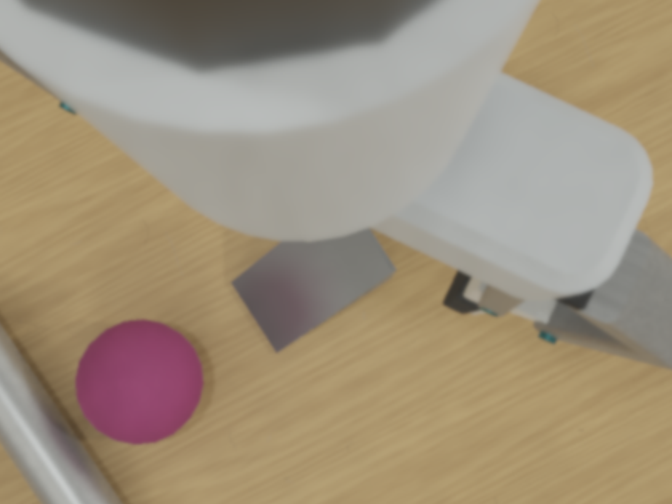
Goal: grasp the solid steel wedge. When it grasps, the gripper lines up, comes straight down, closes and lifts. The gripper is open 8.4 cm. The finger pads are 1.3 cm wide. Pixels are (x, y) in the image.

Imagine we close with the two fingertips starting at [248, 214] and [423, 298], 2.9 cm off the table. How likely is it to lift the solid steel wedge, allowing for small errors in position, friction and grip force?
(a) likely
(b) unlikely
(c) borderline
c
